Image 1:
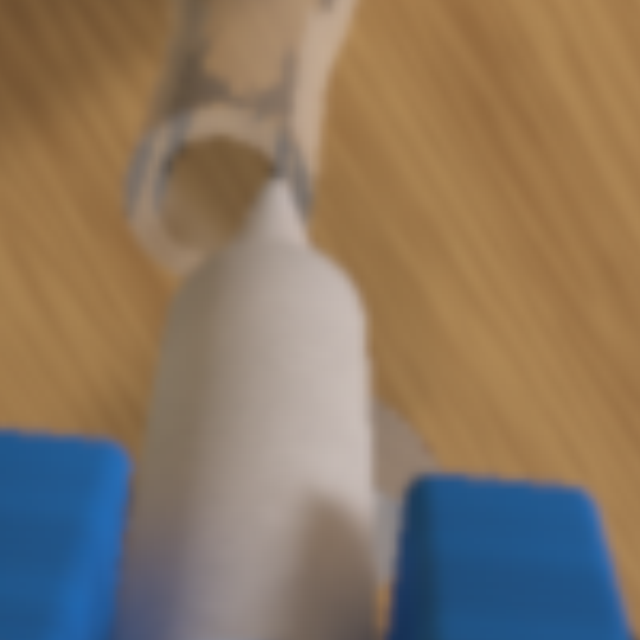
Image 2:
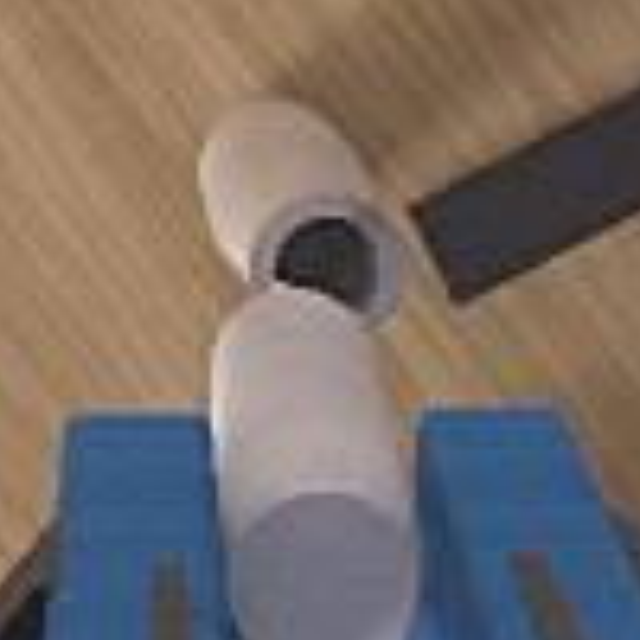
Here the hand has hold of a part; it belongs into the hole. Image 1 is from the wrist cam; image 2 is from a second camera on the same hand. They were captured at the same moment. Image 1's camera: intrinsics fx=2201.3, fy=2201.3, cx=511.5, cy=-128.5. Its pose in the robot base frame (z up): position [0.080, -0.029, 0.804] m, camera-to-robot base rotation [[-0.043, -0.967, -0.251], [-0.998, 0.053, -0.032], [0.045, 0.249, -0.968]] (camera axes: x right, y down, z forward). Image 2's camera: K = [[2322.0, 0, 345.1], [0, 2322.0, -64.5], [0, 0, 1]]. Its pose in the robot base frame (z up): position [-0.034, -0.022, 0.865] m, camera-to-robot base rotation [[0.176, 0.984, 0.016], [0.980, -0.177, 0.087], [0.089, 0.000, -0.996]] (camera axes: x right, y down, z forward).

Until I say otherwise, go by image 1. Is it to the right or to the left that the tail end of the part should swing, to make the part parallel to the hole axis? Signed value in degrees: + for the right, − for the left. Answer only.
-1
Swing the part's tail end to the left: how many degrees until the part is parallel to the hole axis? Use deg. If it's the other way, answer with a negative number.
1
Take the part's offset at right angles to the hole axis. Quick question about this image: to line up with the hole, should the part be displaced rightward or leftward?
It should be displaced leftward.
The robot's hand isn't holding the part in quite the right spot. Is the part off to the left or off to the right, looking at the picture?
It's off to the right.
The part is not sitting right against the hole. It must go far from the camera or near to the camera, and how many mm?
Far from the camera, by 2 mm.
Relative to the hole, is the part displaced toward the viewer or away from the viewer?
Toward the viewer
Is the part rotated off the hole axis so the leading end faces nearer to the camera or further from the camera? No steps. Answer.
further
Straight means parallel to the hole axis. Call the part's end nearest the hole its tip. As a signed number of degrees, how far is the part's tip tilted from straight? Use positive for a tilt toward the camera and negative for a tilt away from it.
-4°
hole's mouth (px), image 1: [218, 196]
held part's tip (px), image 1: [274, 191]
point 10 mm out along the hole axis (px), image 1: [208, 242]
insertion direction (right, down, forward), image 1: [-0.04, -0.25, 0.97]
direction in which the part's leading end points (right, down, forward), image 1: [-0.08, -0.19, 0.98]
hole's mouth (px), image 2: [327, 271]
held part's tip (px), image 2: [282, 290]
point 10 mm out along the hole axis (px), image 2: [335, 285]
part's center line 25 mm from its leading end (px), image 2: [290, 349]
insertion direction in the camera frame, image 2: [-0.09, 0.00, 1.00]
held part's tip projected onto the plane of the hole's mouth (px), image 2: [281, 288]
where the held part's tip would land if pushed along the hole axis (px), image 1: [275, 184]
